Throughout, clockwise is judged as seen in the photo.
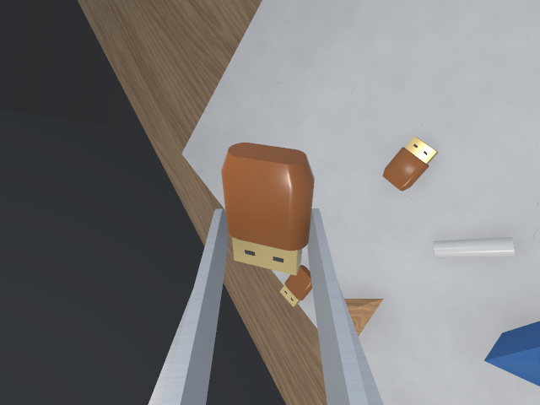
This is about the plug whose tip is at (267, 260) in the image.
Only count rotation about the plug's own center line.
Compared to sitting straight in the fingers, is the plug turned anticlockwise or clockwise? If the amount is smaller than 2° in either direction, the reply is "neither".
clockwise
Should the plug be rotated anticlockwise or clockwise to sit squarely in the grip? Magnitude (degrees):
18° anticlockwise
